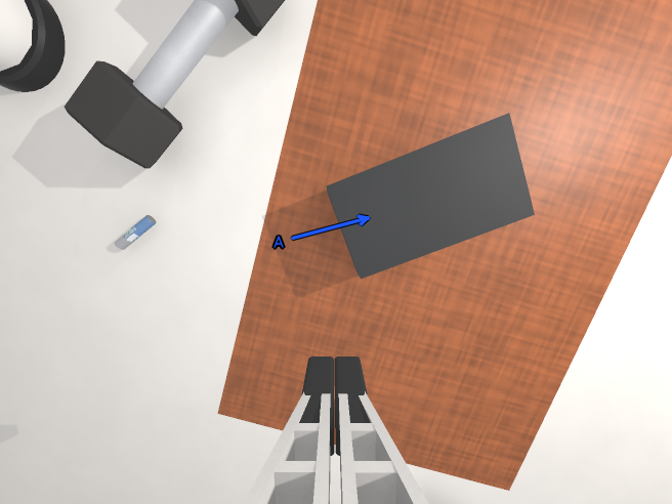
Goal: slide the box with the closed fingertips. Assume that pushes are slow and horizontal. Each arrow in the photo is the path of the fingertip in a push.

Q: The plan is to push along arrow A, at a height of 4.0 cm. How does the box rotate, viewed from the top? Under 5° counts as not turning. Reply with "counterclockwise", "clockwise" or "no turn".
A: no turn
